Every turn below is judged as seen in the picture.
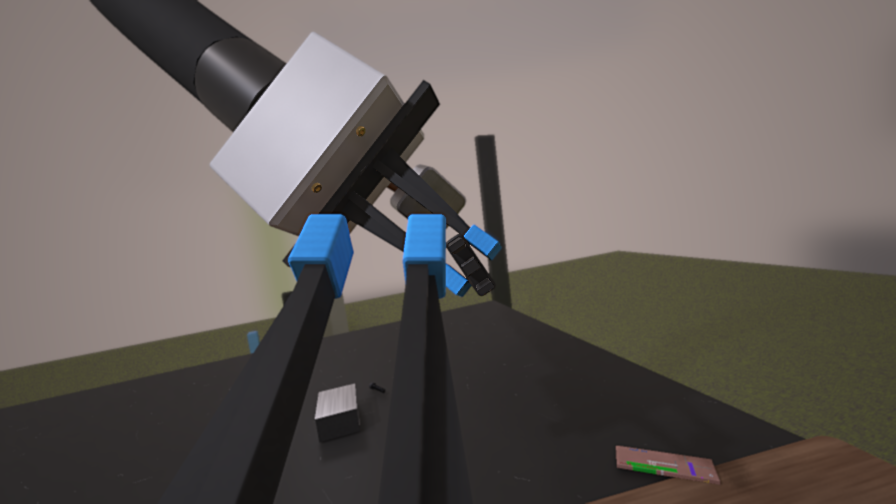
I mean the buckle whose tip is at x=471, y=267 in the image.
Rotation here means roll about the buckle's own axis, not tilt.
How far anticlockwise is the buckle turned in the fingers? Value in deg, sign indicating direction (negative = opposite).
-18
